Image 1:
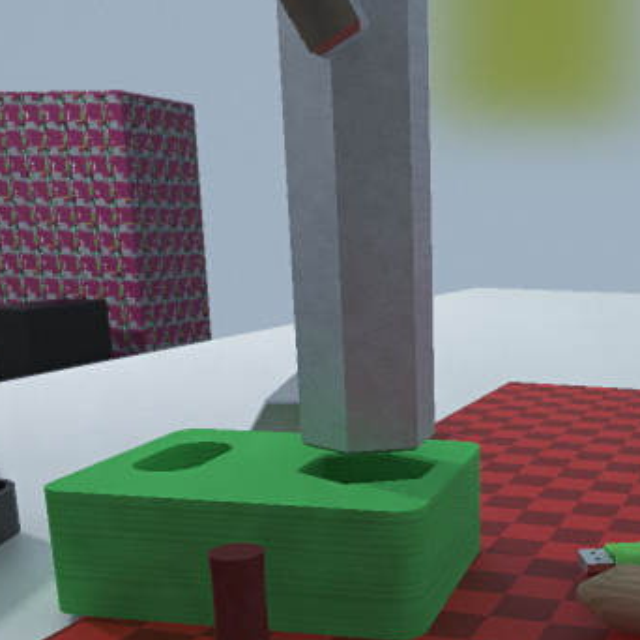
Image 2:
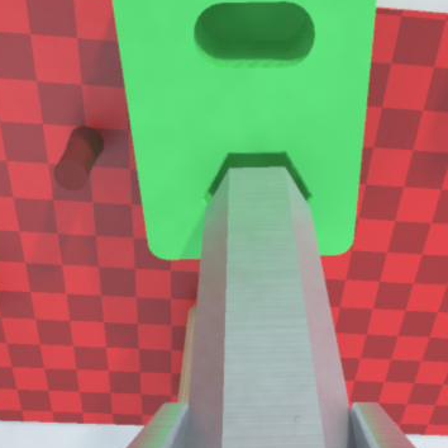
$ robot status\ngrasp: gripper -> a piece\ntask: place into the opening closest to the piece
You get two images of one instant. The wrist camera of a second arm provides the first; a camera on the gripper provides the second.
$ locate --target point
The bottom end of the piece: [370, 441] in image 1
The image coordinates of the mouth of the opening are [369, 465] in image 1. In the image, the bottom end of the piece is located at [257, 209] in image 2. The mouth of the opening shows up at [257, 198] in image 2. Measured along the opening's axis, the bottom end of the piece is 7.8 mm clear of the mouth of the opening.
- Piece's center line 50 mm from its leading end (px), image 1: [363, 272]
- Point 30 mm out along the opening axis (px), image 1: [366, 368]
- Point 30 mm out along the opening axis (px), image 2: [259, 237]
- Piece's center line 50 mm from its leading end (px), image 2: [261, 283]
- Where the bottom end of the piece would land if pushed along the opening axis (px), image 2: [257, 199]
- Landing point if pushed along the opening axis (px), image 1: [370, 466]

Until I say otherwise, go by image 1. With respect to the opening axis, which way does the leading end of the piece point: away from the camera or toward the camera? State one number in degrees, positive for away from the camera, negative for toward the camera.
0
